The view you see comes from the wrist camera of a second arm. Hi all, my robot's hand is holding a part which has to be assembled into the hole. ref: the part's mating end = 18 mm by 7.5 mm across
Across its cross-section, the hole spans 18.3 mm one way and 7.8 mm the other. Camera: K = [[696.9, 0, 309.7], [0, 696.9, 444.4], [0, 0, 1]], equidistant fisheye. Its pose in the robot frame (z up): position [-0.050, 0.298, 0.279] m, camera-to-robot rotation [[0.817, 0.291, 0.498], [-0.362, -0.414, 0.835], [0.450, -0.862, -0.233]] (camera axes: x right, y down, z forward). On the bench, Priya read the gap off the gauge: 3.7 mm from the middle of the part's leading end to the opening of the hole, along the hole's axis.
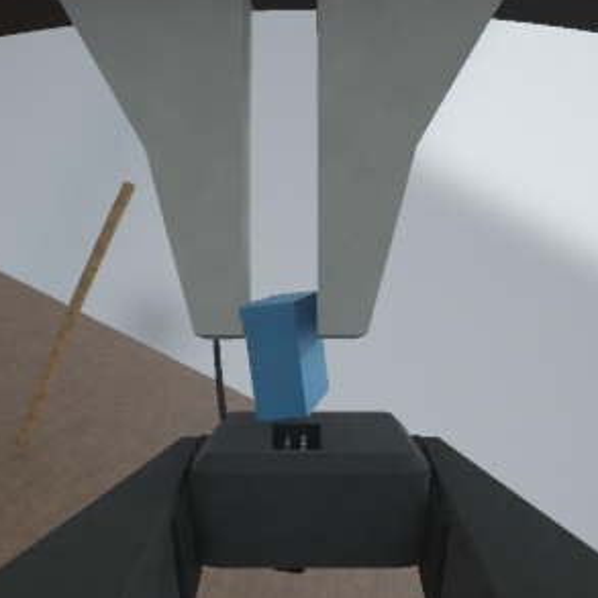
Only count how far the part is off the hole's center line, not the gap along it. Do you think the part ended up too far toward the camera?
No
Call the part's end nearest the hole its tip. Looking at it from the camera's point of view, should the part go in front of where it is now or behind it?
front
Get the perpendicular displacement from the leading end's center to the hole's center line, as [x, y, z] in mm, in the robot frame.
[-2.0, -4.3, 0.1]
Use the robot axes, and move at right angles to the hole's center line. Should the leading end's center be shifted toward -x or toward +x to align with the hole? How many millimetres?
2.0 mm -x
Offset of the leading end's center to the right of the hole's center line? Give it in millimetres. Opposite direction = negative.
0.2
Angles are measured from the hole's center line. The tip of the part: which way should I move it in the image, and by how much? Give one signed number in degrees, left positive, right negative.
7°
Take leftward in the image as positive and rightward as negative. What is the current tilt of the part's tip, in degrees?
-7°
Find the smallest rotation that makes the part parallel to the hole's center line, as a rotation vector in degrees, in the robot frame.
[0, 7, -2]
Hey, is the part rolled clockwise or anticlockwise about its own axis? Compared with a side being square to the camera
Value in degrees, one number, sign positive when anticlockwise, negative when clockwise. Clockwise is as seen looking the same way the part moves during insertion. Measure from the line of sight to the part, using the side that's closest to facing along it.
-14
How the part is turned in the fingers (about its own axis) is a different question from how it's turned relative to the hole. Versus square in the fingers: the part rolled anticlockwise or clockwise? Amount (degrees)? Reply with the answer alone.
12° clockwise
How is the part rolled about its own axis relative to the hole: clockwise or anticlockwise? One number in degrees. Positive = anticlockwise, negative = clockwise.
-12
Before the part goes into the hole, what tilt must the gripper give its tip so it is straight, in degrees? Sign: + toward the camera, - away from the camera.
+3°
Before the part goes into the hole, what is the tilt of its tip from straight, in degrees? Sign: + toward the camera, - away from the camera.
-3°
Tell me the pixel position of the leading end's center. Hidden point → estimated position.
(295, 406)
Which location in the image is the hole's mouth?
(295, 435)
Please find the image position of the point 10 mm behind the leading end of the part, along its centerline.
(287, 343)
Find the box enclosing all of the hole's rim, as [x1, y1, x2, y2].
[265, 423, 321, 449]
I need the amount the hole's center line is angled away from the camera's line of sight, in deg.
78
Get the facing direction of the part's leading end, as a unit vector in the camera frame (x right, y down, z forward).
[0.12, 0.95, 0.28]
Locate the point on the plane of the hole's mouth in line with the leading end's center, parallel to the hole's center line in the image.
(296, 429)
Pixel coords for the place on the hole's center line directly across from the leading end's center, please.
(294, 411)
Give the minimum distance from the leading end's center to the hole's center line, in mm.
4.8
